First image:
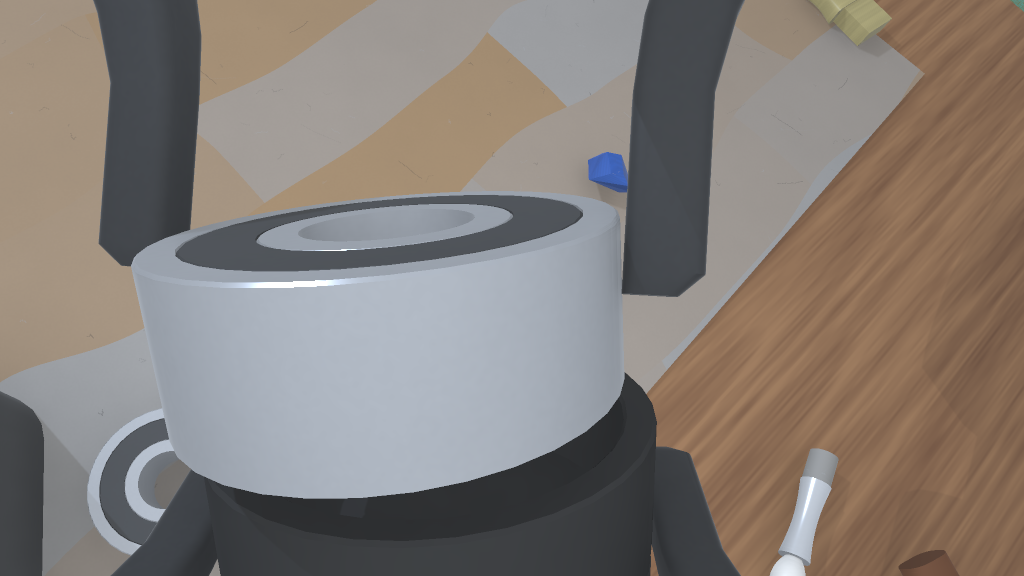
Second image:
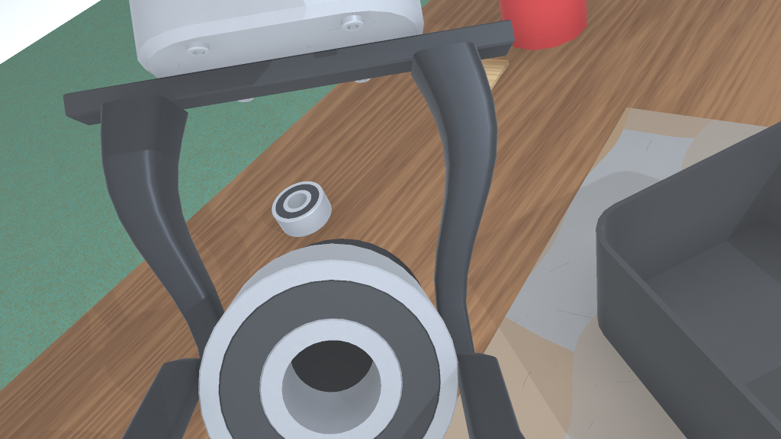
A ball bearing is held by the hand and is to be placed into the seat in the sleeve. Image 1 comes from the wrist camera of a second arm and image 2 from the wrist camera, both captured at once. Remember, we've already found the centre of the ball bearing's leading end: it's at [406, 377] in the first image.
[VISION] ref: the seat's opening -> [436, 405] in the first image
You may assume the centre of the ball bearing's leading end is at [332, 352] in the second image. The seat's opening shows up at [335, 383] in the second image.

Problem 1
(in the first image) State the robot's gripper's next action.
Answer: Tilt the ball bearing's back end 2° to the right, pivoting on its leading end. Move the ball bearing 3.1 mm to the right and 9.6 mm further from the camera. Then push it straight in.
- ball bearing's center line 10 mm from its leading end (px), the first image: [395, 283]
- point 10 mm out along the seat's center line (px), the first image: [431, 326]
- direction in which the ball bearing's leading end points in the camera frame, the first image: [0.07, 0.96, 0.26]
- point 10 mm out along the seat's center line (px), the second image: [333, 404]
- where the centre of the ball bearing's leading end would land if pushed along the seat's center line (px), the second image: [334, 338]
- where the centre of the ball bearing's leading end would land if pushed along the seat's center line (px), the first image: [411, 447]
